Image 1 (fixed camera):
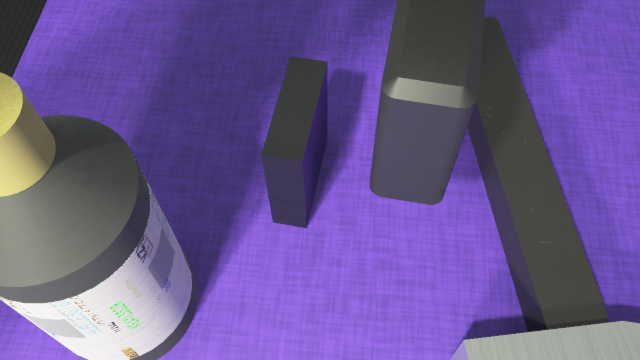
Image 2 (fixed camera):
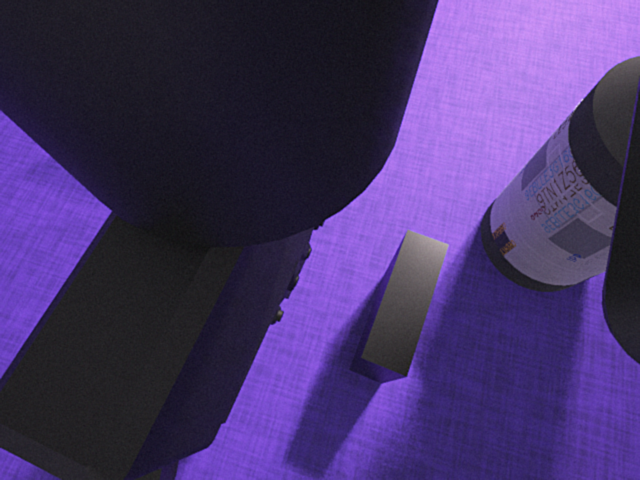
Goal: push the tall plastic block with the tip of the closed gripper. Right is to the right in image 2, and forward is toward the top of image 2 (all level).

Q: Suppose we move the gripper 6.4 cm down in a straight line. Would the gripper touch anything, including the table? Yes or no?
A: Yes
